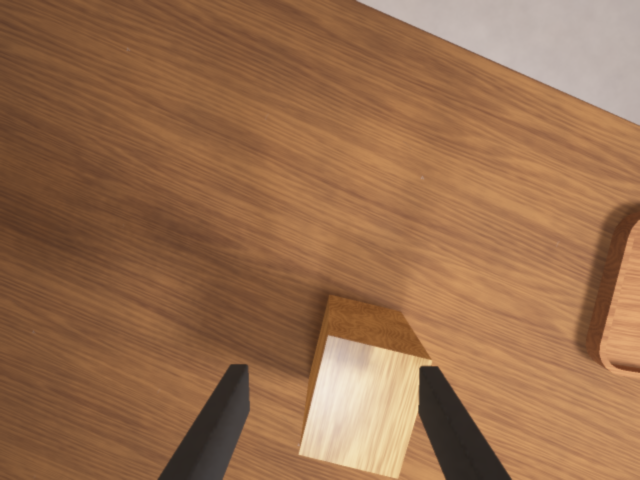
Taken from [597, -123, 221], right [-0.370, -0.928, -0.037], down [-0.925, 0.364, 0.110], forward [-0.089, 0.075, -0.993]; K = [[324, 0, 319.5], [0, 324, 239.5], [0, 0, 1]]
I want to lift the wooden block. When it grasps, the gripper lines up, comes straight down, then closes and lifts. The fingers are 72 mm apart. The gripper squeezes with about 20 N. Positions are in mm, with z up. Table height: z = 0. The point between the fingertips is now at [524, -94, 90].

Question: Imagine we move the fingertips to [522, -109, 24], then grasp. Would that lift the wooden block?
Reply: Yes.
